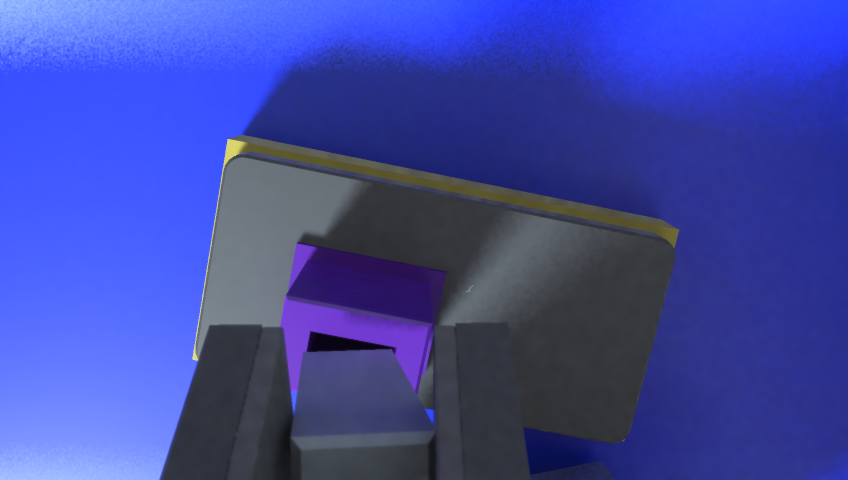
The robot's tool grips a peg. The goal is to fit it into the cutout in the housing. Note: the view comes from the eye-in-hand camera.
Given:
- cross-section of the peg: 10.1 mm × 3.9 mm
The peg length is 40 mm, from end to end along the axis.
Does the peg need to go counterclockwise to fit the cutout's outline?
No

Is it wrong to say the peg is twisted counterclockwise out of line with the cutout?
No

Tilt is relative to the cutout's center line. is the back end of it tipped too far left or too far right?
right

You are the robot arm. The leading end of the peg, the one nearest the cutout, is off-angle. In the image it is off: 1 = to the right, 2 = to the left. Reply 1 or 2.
2

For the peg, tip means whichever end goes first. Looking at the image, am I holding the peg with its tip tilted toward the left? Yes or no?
Yes

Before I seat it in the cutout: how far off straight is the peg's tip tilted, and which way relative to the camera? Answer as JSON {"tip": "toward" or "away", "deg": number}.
{"tip": "away", "deg": 11}
